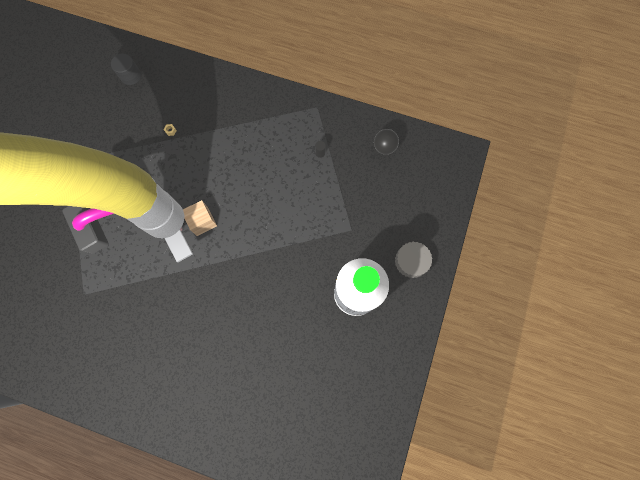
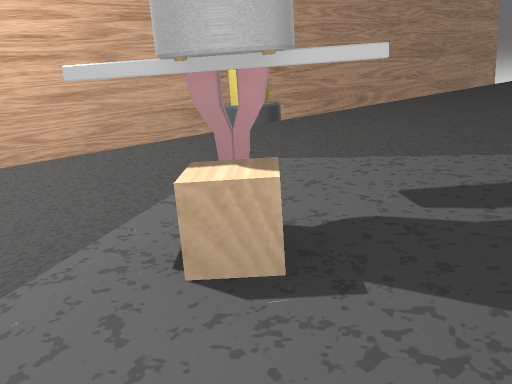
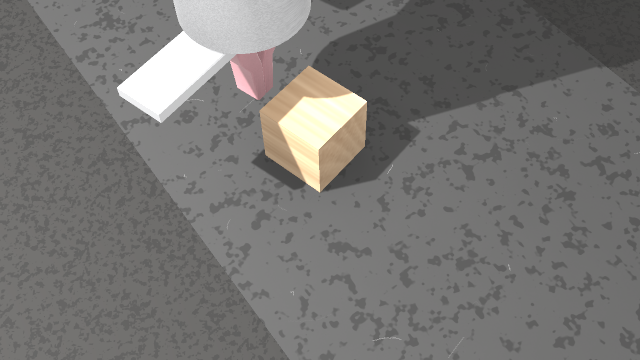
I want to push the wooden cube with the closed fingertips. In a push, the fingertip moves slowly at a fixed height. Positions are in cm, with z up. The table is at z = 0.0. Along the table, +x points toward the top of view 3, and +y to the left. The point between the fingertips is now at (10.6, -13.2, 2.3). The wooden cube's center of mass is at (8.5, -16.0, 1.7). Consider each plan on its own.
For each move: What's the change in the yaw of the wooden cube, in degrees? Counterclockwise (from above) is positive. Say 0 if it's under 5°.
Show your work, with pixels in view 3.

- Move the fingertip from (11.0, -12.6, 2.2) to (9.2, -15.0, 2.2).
Center of mass: (314, 129)
Path: (244, 82) to (293, 111)
The line of the push goes through the center of mass.
That leaves almost no lever to turn it.
Answer: 0

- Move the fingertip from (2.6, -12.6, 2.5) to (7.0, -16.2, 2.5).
Center of mass: (314, 129)
Path: (232, 230) to (318, 144)
Looking along the push, its line passes 1.1 cm right of the center of mass.
Pushing on the right turns it counterclockwise.
Answer: 14

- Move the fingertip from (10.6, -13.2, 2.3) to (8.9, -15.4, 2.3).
Center of mass: (314, 129)
Path: (255, 86) to (301, 114)
The line of the push goes through the center of mass.
That leaves almost no lever to turn it.
Answer: 0

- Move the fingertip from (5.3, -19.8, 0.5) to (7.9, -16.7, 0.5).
Center of mass: (314, 129)
Path: (397, 198) to (330, 154)
The line of the push goes through the center of mass.
That leaves almost no lever to turn it.
Answer: 0

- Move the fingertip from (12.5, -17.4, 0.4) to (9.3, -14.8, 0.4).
Center of mass: (314, 129)
Path: (342, 81) to (290, 131)
Looking along the push, its line passes 1.5 cm right of the center of mass.
Pushing on the right turns it counterclockwise.
Answer: 47
